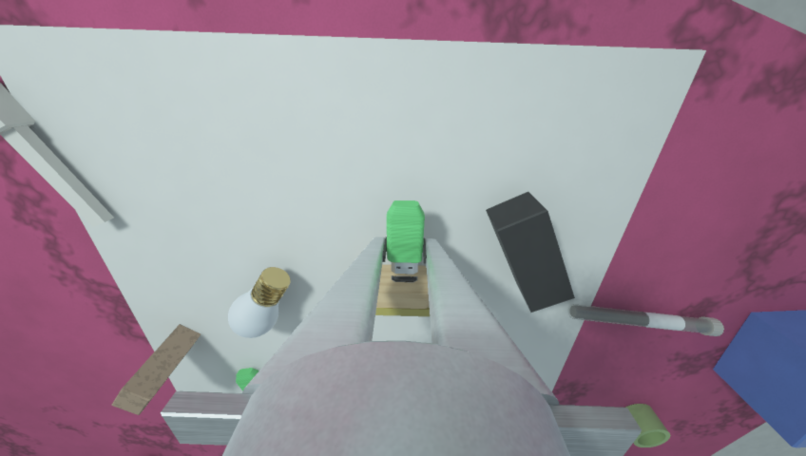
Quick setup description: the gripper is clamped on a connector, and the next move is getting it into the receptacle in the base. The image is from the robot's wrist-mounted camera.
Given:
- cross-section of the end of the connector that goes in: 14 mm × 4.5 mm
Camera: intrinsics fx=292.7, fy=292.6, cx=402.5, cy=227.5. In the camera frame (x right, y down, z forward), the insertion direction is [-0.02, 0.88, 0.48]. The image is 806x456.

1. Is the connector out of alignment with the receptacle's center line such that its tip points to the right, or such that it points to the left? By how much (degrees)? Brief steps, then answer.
Tip at (404, 271)
30 mm back along its center line: (405, 222)
If it were straight, that would be at (406, 221)
The difference has a component of 0.5 px to the left
At about 2.07 px/mm, that's 0.5 / 2.07 = 0.2 mm
Its back end leans asin(0.2 / 30) = 0° that way
Answer: 0 deg

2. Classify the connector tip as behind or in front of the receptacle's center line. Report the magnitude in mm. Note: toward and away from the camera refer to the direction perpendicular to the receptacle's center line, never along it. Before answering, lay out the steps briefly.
Tip at (404, 271), receptacle at (404, 279)
Gap along the axis ≈ 10.1 mm
Pushed straight in, it lands at (403, 286)
Its miss has a component of 7.0 px toward the viewer
Scale that way ≈ 1.15 px/mm
Offset = 7.0 / 1.15 = 6.1 mm
Answer: 6.1 mm in front
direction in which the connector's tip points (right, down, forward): [-0.01, 0.86, 0.51]
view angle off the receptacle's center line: 51 deg
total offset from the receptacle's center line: 6.1 mm
